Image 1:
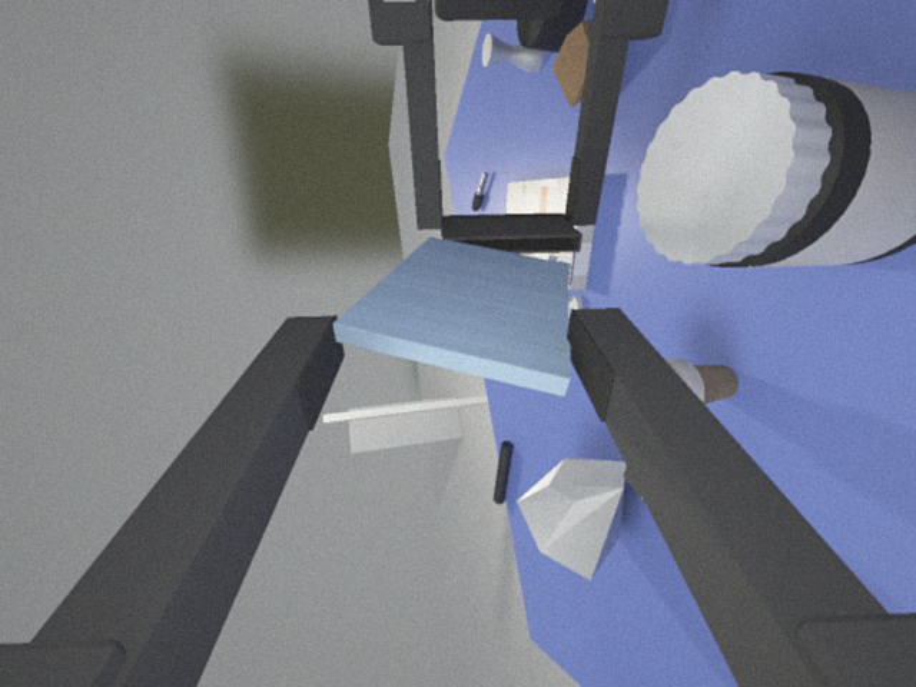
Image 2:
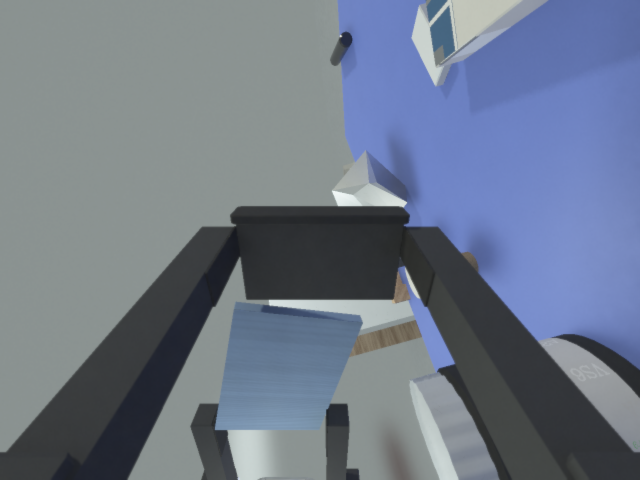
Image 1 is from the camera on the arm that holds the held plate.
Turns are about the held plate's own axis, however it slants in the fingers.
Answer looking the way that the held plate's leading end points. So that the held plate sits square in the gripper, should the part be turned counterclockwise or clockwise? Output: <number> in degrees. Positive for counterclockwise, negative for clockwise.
8
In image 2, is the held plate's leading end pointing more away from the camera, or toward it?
Toward
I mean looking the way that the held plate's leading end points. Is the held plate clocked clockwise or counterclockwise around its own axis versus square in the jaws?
Clockwise
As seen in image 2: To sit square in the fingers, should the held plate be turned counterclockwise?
No
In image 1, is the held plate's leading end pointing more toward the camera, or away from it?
Away
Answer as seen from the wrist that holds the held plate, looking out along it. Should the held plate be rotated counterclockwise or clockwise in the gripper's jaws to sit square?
Counterclockwise
